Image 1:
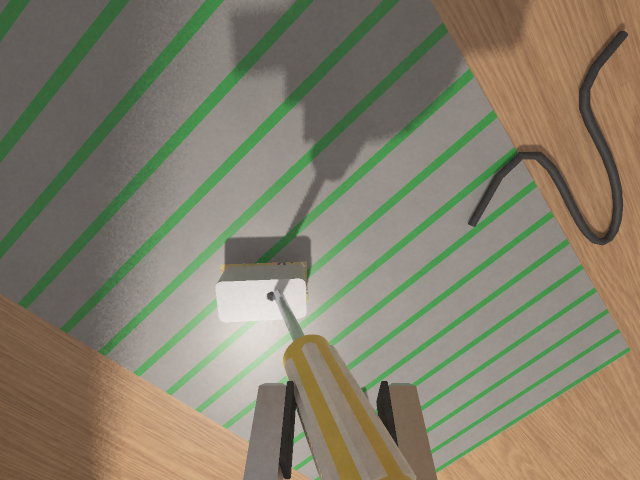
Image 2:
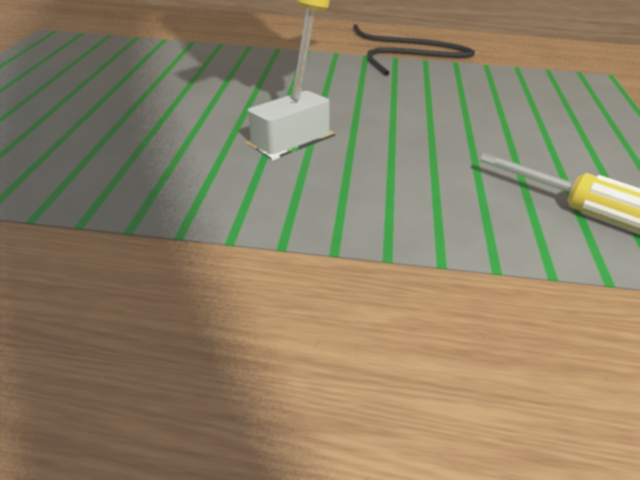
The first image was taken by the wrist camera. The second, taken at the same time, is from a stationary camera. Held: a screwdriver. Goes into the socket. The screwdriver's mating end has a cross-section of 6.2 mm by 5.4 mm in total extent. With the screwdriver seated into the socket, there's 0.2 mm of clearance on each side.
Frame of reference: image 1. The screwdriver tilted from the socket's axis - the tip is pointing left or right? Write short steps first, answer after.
Tip at (277, 293)
50 mm back along its center line: (299, 339)
If it were straight, that would be at (272, 341)
The difference has a component of 26.1 px right
At about 2.11 px/mm, that's 26.1 / 2.11 = 12.4 mm
Its tail end leans asin(12.4 / 50) = 14° that way, so its tip points left
Final answer: Left
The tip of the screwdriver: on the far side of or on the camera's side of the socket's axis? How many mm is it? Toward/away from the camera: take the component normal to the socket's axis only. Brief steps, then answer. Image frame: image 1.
Image 1: tip at (277, 293), socket at (271, 296)
Image 2: tip at (295, 98), socket at (293, 101)
Let g be the gap along the axis, d the offset away from image 1's camera, and s the offset to the right in image 1
s ≈ 3.5 mm
In image 1 it looks -2.0 mm out along the axis: 0.45 g + 0.89 d - 0.02 s = -2.0
In image 2 it looks 2.1 mm out along the axis: 0.93 g - 0.32 d + 0.17 s = 2.1
Solving: g = 0.7 mm, d = -2.5 mm
Final answer: 2.5 mm to the camera's side
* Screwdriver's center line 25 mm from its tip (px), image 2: (301, 62)
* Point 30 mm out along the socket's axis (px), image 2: (291, 59)
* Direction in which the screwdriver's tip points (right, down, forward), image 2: [-0.18, 0.87, 0.45]
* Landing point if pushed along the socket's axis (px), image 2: (295, 99)
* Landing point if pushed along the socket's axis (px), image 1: (277, 293)
